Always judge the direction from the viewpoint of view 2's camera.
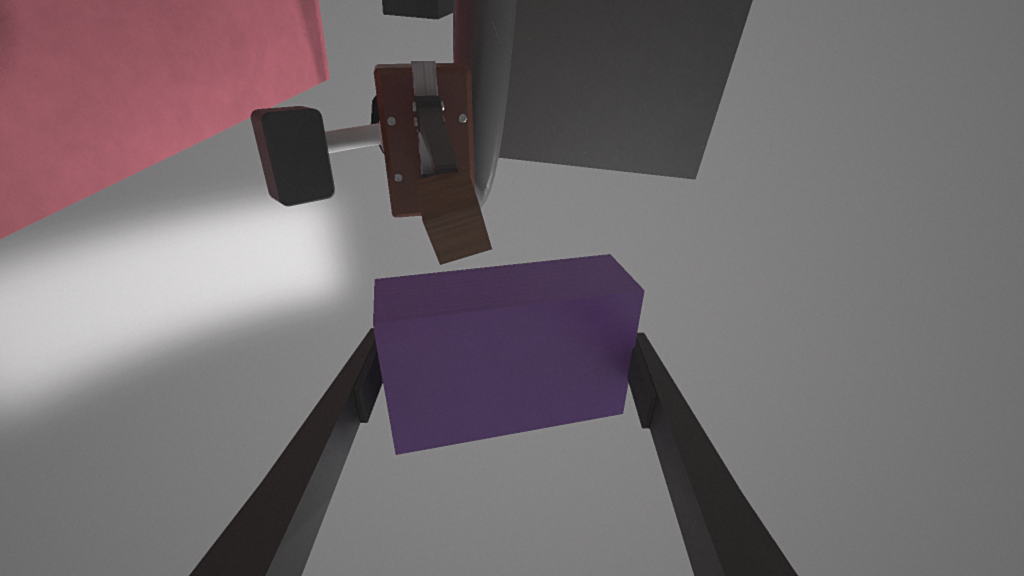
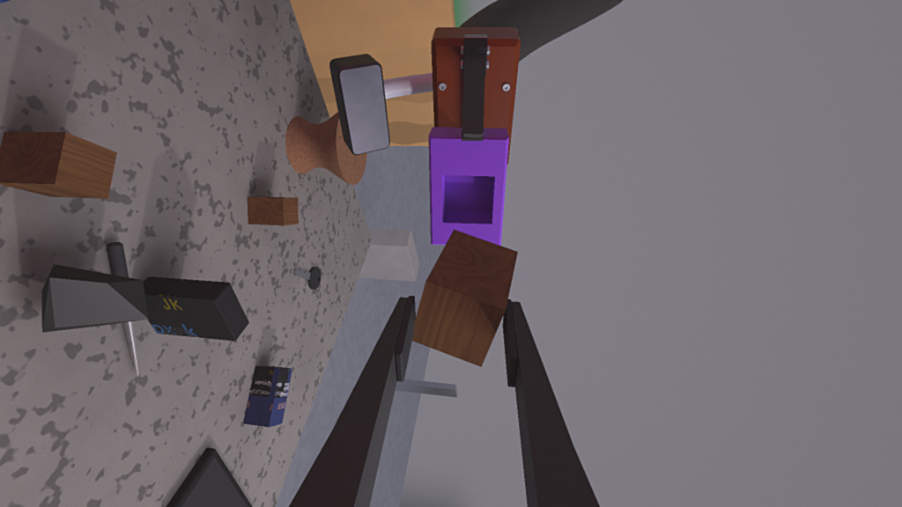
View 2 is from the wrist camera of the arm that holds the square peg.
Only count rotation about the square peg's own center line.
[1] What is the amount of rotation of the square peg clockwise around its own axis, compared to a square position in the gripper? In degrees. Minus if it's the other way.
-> +14
